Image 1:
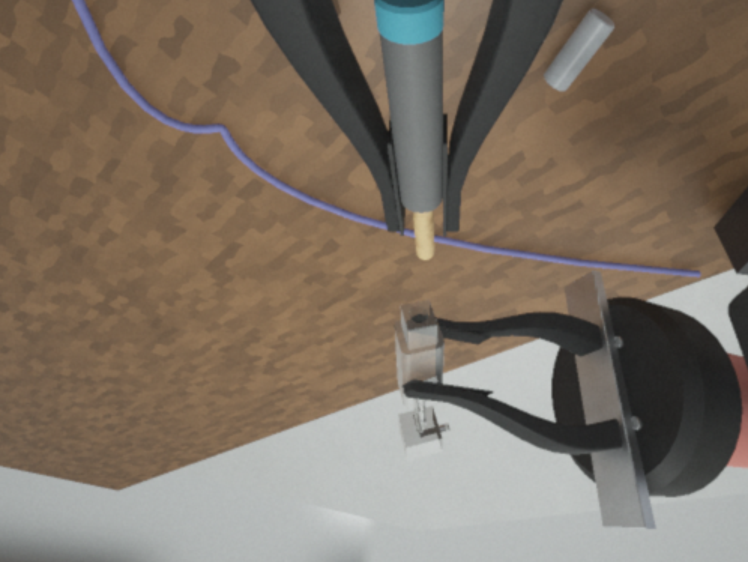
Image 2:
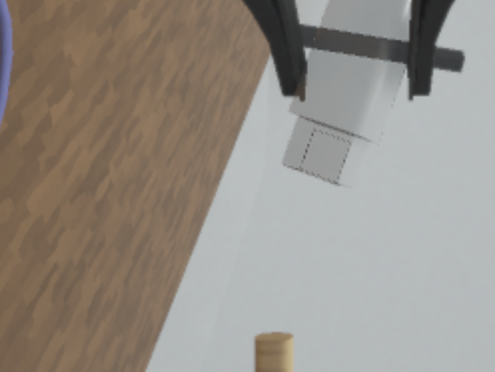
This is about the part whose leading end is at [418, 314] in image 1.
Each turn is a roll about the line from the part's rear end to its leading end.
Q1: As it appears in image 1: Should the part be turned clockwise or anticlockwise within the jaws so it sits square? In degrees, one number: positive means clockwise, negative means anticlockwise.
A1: 16
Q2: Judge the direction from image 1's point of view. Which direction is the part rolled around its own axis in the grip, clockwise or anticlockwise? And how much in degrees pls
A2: 16° anticlockwise
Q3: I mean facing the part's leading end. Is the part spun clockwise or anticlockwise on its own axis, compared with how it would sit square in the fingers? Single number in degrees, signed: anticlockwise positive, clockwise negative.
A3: 16
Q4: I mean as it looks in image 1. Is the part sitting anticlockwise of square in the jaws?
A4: Yes
